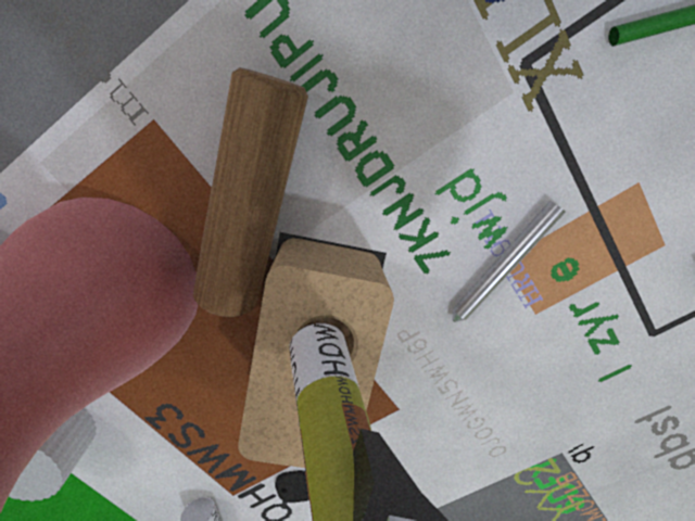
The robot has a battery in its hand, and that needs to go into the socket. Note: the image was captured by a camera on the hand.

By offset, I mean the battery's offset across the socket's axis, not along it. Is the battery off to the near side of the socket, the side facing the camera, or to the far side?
near

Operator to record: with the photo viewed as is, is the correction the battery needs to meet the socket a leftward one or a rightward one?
Rightward

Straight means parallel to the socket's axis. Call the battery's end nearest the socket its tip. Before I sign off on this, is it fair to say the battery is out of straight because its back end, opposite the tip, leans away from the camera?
Yes

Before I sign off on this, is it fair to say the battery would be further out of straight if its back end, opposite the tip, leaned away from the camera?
Yes

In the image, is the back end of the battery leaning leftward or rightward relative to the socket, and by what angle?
Rightward, 11°

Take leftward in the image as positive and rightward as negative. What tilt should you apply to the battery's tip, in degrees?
-11°

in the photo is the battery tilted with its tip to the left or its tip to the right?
left
